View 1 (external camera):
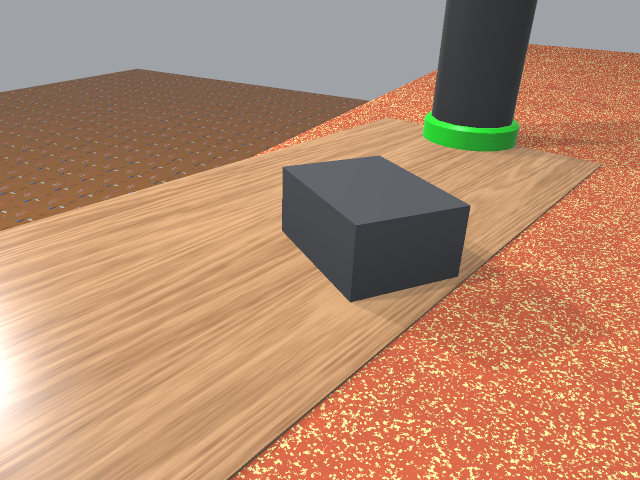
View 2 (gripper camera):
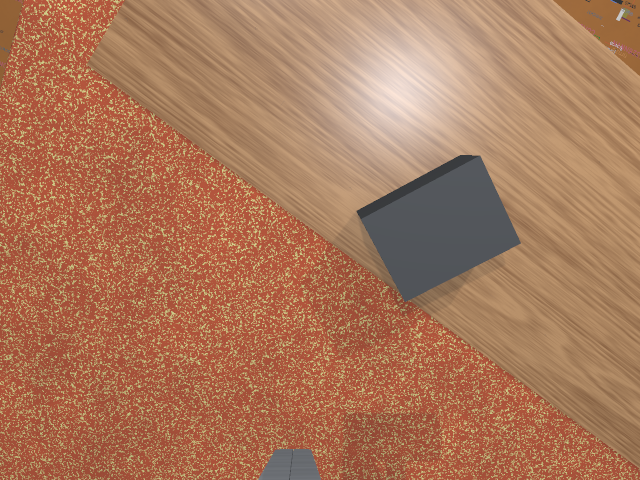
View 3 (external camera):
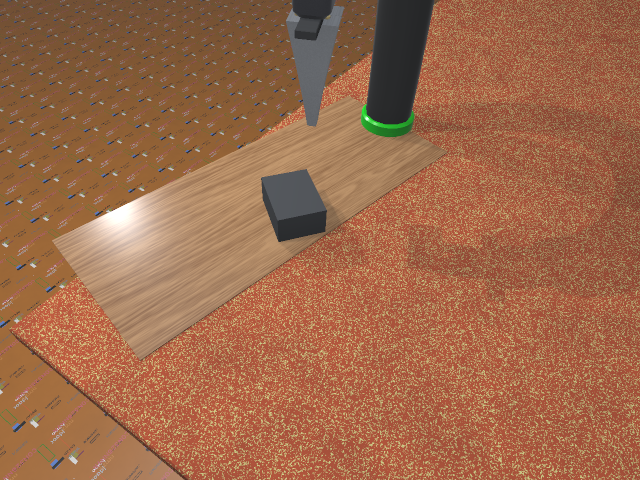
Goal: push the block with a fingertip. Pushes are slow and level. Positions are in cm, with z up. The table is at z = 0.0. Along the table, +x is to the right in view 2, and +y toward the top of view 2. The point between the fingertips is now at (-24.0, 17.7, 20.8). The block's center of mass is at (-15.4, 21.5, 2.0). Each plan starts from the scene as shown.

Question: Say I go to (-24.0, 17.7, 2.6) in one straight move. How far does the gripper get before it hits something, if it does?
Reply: All the way

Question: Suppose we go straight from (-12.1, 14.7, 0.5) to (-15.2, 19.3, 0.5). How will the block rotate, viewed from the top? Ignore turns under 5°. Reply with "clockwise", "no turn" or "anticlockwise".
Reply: clockwise

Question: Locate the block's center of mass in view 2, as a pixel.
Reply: (433, 226)

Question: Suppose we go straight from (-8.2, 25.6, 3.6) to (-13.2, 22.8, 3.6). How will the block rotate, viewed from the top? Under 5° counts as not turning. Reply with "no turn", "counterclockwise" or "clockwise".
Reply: no turn

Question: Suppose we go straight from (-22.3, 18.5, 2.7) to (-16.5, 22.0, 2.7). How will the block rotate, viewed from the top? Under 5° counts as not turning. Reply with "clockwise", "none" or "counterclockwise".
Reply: clockwise

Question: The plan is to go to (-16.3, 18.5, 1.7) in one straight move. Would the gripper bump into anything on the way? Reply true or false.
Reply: true

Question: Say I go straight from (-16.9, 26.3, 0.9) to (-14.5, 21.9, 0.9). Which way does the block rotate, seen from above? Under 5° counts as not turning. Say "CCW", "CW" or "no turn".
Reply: CW

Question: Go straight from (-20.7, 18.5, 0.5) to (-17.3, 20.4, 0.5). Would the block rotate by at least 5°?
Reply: No.
